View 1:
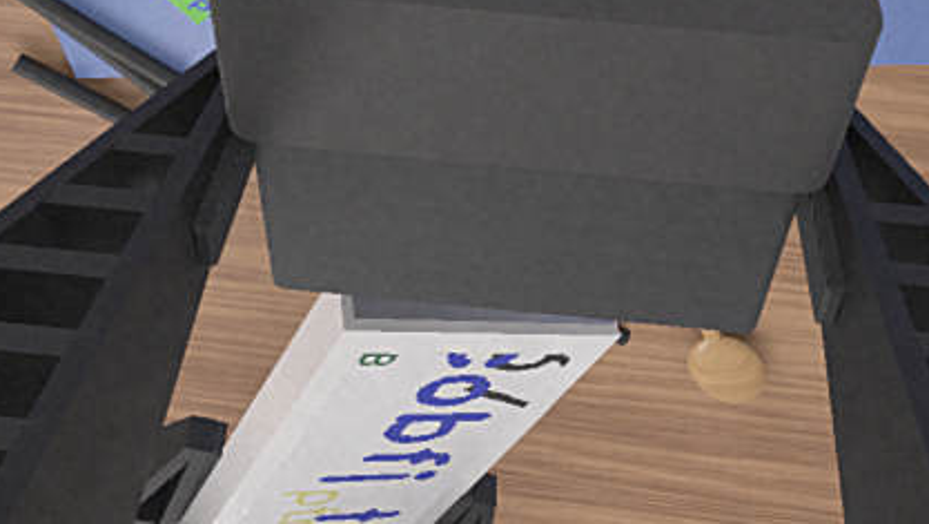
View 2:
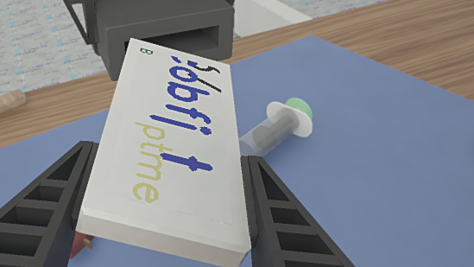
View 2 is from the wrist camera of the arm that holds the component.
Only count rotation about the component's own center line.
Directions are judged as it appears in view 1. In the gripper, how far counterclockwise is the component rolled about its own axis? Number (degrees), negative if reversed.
+12
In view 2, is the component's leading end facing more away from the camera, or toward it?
Away
